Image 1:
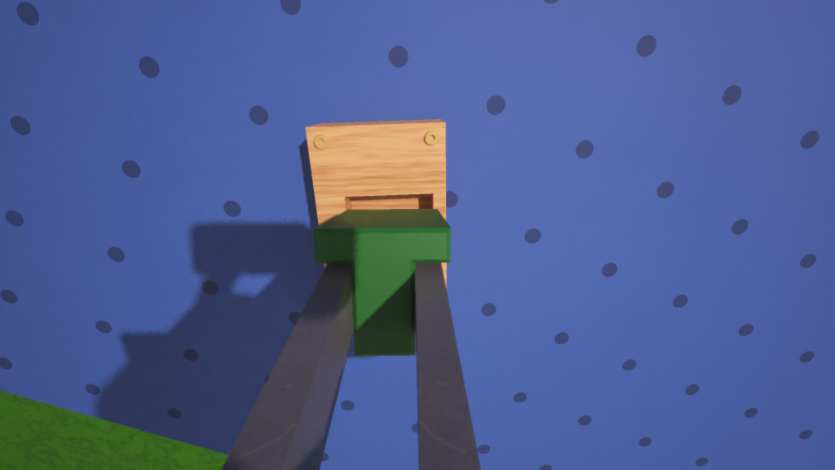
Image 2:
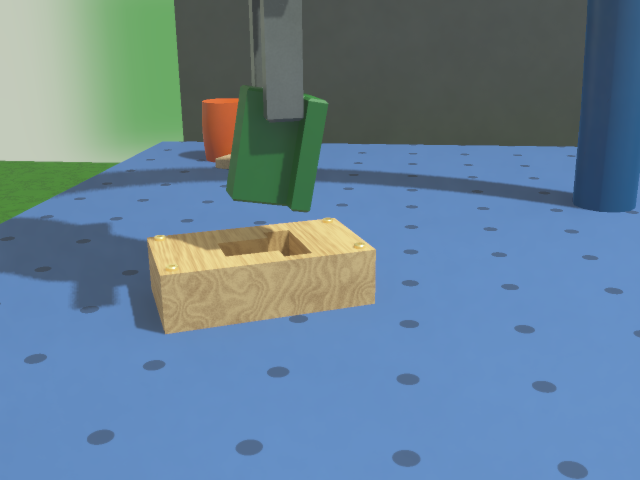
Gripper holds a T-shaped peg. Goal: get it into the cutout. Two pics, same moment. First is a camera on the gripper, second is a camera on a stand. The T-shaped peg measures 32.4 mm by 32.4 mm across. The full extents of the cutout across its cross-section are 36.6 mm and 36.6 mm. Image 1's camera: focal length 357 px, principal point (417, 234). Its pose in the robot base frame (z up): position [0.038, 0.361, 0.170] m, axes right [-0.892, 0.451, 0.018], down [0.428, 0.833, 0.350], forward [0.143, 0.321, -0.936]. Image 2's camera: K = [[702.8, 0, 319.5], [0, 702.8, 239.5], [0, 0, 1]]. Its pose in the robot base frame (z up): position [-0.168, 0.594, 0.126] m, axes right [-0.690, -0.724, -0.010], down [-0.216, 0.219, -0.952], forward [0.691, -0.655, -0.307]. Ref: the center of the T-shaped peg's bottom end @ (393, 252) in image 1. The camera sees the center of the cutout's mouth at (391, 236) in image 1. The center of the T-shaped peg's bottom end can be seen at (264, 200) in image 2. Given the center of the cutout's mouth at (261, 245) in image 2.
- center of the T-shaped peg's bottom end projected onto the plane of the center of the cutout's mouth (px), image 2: (266, 246)
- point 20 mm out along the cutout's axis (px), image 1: (388, 255)
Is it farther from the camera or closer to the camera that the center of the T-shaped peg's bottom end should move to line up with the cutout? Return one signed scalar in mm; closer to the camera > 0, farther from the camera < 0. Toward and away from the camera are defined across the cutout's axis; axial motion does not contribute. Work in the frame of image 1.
-2.1
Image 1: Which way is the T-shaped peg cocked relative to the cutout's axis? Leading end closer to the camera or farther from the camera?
farther
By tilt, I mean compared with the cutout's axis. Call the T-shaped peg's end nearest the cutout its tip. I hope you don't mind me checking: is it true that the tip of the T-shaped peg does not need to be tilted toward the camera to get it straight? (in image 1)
No
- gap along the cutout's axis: 21.2 mm
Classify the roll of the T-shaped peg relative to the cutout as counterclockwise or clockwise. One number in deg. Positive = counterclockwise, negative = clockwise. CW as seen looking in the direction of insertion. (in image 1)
-2
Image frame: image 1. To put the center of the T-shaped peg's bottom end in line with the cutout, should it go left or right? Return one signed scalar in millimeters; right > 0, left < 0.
-1.6
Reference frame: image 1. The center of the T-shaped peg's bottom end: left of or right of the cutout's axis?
right
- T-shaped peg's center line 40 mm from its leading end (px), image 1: (385, 285)
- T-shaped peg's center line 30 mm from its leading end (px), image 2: (274, 133)
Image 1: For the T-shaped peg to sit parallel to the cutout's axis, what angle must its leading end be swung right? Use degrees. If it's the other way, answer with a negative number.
-2
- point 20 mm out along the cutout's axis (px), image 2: (259, 202)
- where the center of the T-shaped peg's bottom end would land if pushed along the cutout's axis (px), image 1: (395, 232)
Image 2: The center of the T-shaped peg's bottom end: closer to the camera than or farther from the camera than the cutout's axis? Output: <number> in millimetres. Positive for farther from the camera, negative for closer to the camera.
-1.5
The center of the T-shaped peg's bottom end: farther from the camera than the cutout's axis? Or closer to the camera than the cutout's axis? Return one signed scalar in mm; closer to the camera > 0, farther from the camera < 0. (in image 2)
1.5
